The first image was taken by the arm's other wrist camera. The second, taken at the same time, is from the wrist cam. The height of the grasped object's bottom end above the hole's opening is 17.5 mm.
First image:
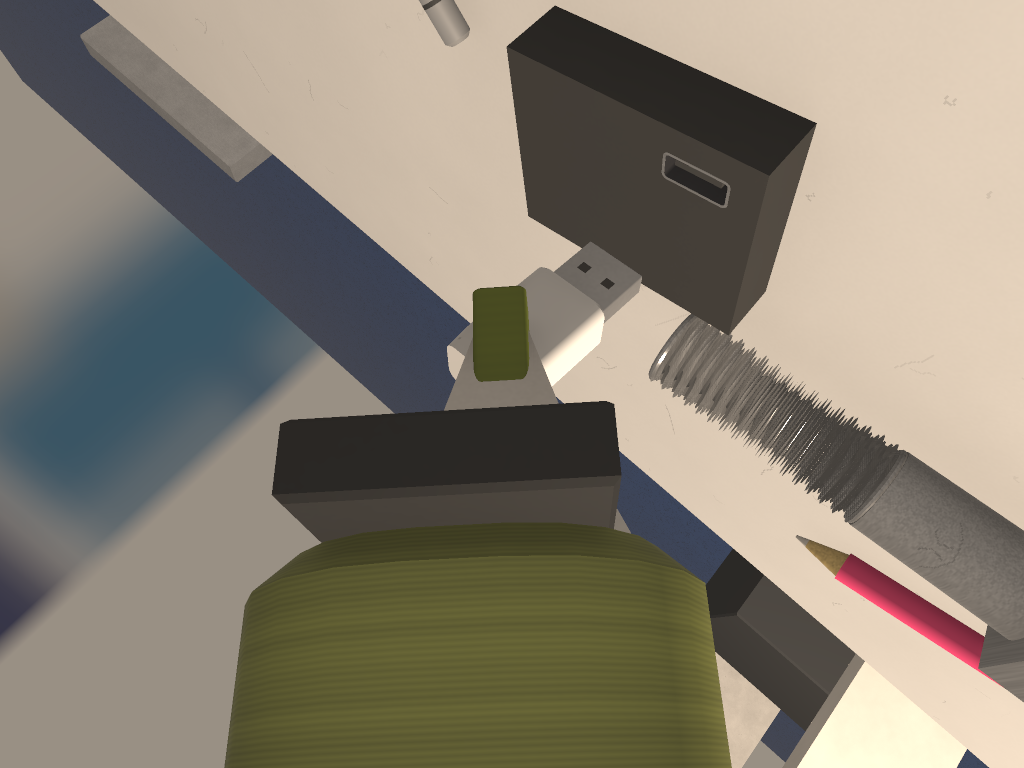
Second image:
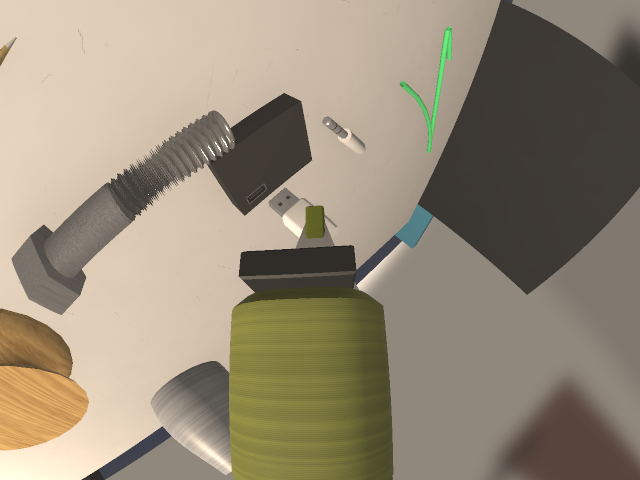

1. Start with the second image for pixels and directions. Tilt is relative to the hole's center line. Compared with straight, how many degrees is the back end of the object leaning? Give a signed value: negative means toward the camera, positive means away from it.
+7°
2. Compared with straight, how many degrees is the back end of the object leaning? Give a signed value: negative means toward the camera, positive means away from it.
+7°
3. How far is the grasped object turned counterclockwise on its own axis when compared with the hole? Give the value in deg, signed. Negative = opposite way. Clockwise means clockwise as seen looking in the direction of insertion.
-2
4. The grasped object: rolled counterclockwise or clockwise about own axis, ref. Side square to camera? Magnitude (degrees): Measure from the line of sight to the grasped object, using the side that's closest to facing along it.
clockwise, 19 degrees
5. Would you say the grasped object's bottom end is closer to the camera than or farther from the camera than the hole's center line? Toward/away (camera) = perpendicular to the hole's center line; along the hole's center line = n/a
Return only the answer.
closer
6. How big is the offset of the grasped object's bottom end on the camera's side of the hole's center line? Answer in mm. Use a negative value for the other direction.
+8
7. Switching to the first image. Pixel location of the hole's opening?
(695,180)
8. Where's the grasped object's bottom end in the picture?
(615,266)
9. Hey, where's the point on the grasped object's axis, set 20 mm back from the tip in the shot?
(539,330)
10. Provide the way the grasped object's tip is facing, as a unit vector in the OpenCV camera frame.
[0.69, -0.61, 0.40]
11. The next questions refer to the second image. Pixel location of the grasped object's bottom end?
(277,196)
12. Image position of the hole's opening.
(256,193)
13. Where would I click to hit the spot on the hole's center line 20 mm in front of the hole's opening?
(278,213)
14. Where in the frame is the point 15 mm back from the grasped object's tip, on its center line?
(297,214)
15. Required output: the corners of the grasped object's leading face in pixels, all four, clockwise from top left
(267,201), (285,187), (285,191), (269,206)
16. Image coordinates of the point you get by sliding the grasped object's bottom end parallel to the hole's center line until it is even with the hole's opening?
(257,179)
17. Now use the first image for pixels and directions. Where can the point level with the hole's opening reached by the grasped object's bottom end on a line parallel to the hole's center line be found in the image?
(672,205)
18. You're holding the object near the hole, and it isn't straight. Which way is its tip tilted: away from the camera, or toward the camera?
away
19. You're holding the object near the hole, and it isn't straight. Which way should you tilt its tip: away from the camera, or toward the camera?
toward
